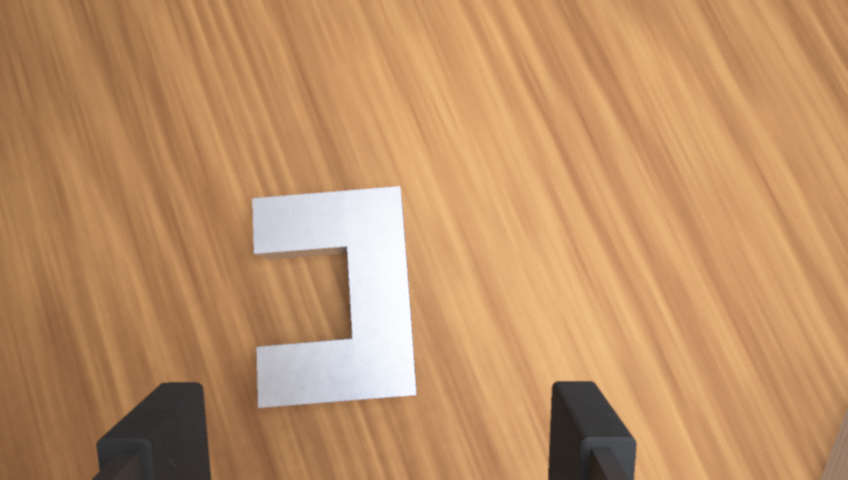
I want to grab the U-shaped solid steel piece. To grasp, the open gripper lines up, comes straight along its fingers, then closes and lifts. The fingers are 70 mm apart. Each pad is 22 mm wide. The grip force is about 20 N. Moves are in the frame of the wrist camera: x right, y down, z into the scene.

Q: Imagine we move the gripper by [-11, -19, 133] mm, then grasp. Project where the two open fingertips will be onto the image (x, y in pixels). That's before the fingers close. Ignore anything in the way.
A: [304, 287] and [456, 287]

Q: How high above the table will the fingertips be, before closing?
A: 10 mm

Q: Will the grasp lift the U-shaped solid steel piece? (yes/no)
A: yes
